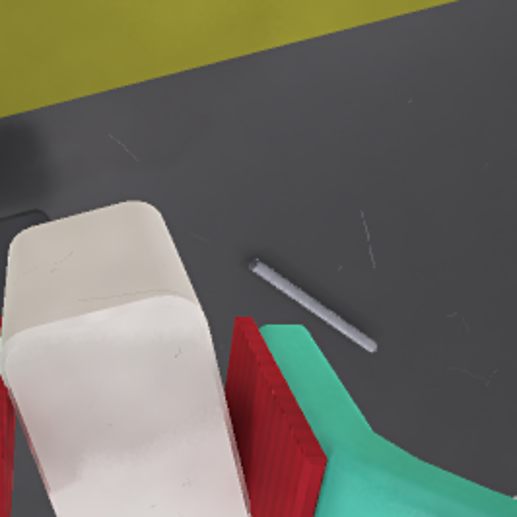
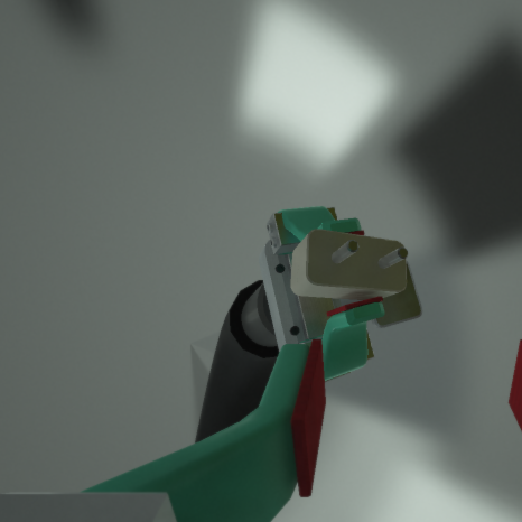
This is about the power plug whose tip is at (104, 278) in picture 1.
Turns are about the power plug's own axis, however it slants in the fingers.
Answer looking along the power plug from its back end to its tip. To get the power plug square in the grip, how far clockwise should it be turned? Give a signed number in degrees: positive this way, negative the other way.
17

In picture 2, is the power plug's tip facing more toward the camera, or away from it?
Toward
